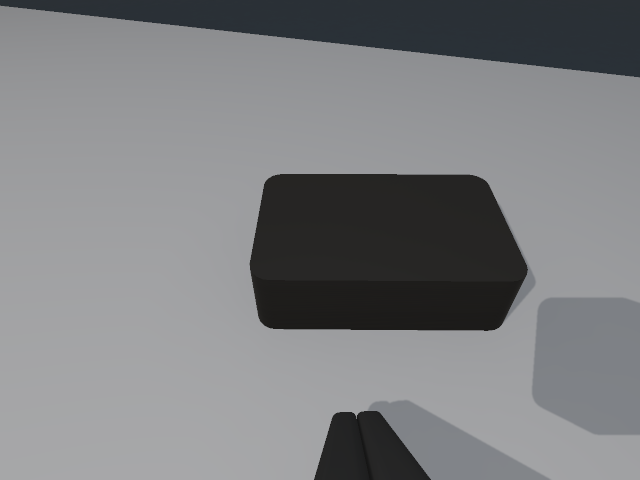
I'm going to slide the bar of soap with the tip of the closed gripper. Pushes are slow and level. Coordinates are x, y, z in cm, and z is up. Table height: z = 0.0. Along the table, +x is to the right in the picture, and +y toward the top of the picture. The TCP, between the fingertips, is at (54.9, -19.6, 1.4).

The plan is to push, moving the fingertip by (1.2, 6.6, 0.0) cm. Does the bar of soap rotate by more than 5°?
No
